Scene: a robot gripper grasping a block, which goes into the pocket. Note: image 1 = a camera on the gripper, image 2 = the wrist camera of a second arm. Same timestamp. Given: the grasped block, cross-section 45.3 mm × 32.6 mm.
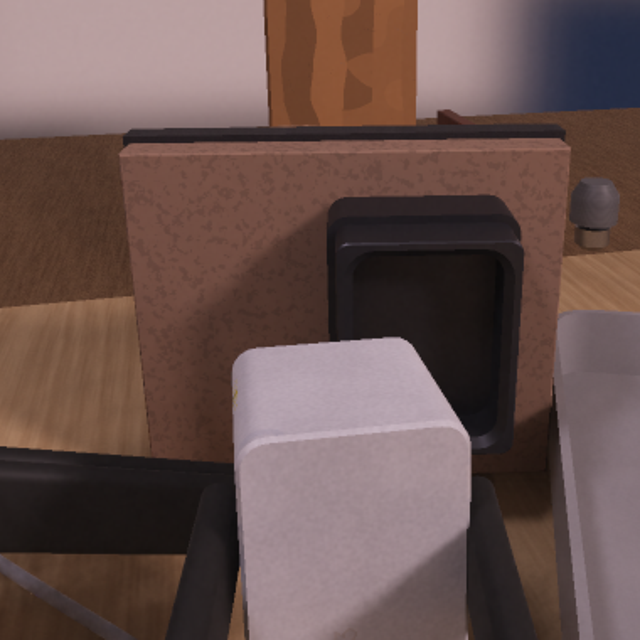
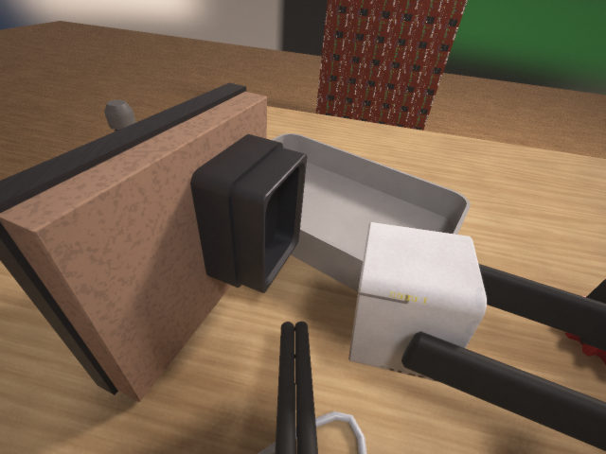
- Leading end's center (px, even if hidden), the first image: (328,459)
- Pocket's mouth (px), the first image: (428,354)
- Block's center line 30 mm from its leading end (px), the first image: (354,560)
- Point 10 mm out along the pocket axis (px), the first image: (432,376)
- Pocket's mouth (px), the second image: (285,225)
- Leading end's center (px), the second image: (358,292)
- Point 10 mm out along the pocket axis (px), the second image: (305,232)
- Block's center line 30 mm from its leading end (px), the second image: (445,308)
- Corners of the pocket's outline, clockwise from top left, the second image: (304,163), (296,240), (267,285), (267,202)
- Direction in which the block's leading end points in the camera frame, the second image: [-0.97, -0.15, 0.21]
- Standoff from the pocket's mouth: 40.3 mm
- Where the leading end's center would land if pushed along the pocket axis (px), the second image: (261,256)
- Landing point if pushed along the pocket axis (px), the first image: (330,355)
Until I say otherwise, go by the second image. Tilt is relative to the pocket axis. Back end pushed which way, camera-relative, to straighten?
Toward the camera.
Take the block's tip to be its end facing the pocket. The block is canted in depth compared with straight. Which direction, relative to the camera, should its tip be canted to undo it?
Away from the camera
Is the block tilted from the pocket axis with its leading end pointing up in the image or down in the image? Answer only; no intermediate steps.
Down
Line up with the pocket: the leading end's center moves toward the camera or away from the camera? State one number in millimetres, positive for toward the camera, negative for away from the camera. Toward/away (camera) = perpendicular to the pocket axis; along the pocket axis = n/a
-15.7
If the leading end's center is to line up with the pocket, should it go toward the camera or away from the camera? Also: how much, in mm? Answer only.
Away, 15.7 mm
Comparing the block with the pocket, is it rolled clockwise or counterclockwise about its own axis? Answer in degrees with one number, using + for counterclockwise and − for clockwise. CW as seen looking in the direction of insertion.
0
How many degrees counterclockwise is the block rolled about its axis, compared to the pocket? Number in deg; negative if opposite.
0
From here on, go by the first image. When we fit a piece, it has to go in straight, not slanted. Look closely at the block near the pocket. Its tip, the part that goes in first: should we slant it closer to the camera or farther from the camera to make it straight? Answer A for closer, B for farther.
A
